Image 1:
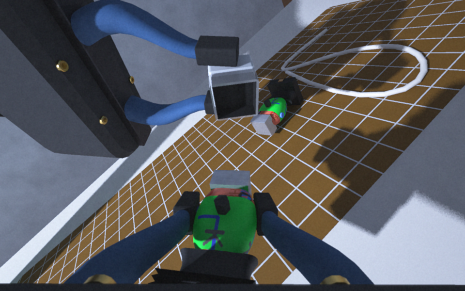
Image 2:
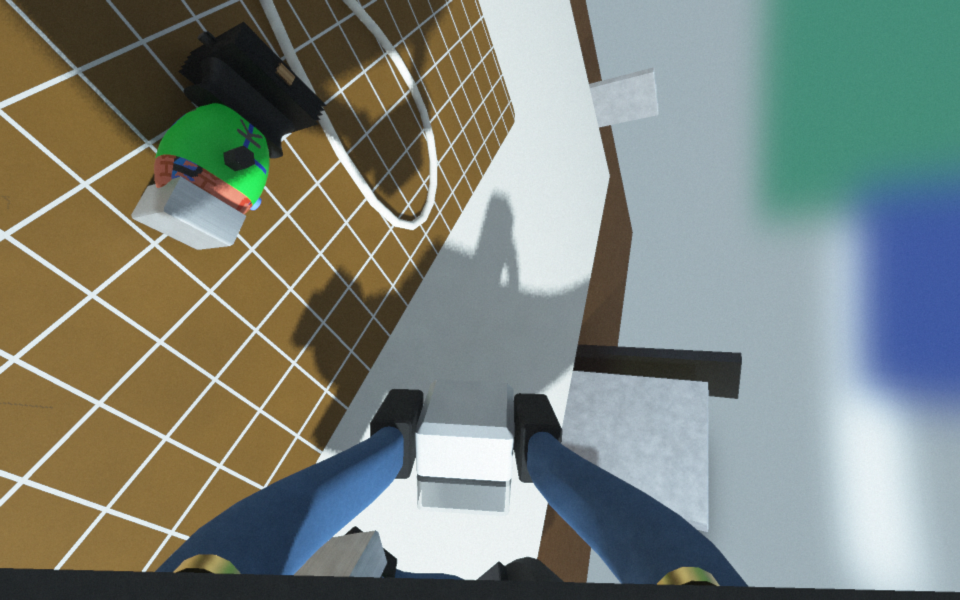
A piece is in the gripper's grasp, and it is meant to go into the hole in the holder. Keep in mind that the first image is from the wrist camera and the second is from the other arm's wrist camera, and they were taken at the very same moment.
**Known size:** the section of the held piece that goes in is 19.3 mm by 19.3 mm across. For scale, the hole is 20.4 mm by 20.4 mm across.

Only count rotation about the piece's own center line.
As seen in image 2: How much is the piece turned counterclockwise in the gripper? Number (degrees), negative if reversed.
-8

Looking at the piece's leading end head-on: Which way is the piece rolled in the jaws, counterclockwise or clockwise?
Clockwise
